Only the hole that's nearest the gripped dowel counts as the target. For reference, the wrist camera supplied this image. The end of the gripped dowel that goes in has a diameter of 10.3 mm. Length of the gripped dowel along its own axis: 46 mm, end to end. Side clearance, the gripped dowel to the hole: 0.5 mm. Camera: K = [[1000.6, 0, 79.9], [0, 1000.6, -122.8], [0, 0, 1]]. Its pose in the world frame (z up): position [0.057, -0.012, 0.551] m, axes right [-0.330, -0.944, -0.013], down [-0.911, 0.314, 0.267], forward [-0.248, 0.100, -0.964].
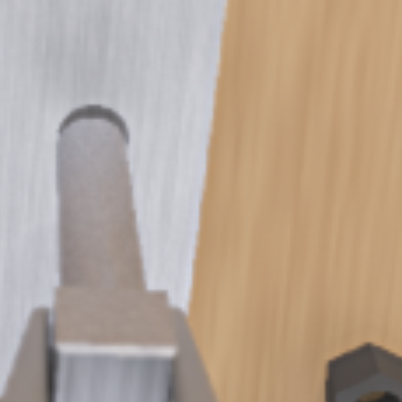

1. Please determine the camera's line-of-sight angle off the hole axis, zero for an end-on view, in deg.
30
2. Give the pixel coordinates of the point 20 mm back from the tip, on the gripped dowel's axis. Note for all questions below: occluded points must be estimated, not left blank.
(98, 236)
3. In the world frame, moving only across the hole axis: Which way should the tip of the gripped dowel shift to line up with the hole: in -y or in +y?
+y
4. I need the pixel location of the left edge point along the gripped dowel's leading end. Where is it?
(55, 150)
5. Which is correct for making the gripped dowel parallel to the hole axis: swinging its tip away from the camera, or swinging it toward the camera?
Away
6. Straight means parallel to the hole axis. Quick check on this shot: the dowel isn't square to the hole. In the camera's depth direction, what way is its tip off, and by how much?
Toward the camera, 2°
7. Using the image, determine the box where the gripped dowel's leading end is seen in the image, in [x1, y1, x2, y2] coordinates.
[55, 118, 126, 179]
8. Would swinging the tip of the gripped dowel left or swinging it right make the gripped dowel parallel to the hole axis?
Right
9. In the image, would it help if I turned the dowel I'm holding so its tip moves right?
Yes
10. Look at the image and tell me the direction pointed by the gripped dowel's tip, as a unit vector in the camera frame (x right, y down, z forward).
[-0.04, -0.30, 0.95]
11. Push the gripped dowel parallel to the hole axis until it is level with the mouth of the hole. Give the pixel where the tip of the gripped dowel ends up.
(91, 111)
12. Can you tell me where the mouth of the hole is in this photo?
(93, 137)
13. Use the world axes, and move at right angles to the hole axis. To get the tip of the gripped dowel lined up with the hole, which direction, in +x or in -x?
-x
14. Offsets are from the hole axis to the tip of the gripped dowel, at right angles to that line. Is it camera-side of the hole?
Yes.
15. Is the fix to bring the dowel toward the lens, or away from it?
Away from the lens, 4.4 mm.
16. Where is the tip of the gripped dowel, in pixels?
(91, 149)
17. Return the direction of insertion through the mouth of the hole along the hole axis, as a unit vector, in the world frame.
[0.00, 0.00, -1.00]
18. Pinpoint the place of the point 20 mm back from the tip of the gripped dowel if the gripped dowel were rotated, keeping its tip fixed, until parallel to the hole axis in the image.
(90, 232)
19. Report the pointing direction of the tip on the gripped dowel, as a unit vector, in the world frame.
[0.05, 0.04, -1.00]
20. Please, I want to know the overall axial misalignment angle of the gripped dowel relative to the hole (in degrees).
3
